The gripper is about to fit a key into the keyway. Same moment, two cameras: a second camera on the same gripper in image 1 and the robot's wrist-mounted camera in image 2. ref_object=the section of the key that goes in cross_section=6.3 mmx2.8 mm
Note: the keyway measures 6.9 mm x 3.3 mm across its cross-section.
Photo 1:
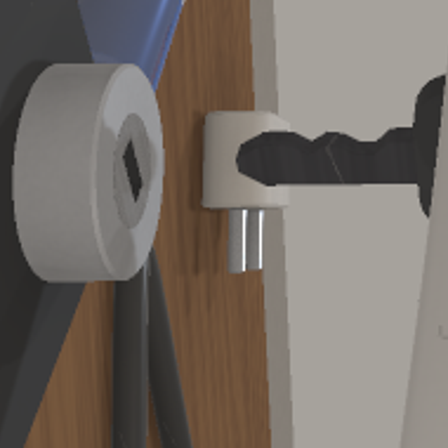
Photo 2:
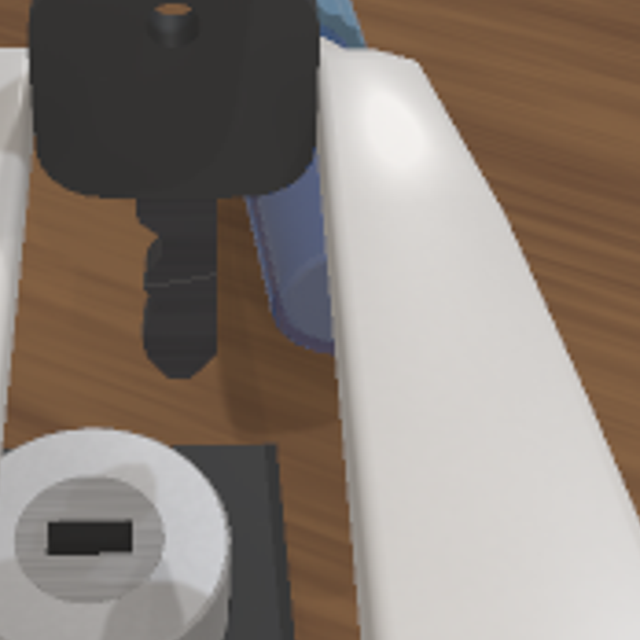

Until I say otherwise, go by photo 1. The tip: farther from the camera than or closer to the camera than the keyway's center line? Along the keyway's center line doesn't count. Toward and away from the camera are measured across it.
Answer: farther

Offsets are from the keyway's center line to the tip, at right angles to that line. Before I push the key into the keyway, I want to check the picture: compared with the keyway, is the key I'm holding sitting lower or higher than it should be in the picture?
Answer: higher

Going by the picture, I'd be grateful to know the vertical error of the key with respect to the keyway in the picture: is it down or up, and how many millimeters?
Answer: Up, 1.3 mm
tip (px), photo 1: (239, 158)
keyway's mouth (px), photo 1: (132, 170)
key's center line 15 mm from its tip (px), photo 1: (365, 156)
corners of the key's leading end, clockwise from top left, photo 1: (240, 144), (242, 156), (238, 171), (235, 159)
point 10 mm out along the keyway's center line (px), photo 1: (225, 169)
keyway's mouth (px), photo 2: (89, 537)
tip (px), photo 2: (179, 366)
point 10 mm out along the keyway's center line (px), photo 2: (86, 456)
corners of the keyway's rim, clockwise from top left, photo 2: (47, 521), (131, 519), (131, 554), (46, 556)
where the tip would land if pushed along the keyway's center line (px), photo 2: (178, 434)
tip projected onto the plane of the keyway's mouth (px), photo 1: (167, 158)
